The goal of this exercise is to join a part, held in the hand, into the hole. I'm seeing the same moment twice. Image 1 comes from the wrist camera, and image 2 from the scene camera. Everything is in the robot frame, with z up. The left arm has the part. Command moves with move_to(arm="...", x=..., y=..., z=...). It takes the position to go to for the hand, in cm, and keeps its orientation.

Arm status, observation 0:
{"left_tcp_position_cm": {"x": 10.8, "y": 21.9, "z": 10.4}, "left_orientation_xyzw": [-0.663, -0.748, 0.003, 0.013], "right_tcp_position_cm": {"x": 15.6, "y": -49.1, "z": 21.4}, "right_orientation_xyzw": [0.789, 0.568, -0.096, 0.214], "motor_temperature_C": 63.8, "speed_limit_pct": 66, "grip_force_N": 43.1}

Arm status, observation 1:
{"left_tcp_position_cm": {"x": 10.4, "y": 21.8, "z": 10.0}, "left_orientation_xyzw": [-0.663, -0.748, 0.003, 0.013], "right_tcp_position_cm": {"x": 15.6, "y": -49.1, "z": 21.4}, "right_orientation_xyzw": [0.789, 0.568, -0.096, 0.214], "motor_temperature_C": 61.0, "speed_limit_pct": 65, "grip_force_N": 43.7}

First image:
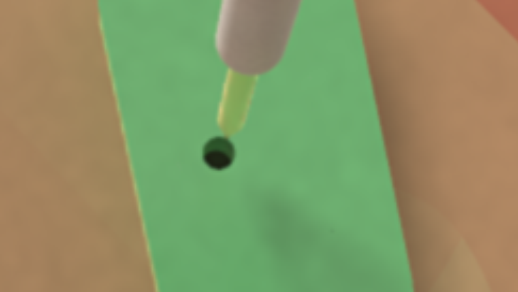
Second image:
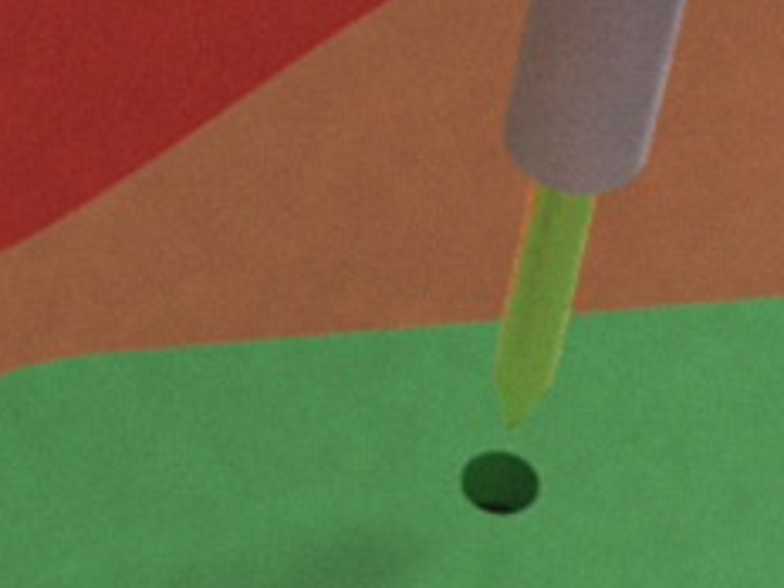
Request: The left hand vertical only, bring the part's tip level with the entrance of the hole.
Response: move_to(arm="left", x=10.4, y=21.8, z=9.2)
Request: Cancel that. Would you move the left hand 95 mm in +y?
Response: move_to(arm="left", x=10.4, y=31.3, z=10.0)
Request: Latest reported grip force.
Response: 43.7 N
